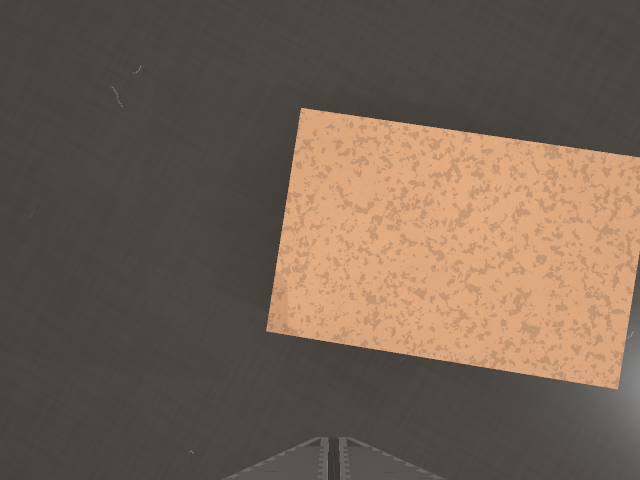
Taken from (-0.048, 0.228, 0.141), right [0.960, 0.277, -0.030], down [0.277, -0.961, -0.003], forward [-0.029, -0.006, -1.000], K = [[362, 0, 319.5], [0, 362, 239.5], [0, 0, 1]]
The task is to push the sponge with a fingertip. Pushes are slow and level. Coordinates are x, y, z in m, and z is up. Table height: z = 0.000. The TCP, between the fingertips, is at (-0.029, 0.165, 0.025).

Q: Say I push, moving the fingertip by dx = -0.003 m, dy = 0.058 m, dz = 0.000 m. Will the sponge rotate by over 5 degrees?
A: Yes.
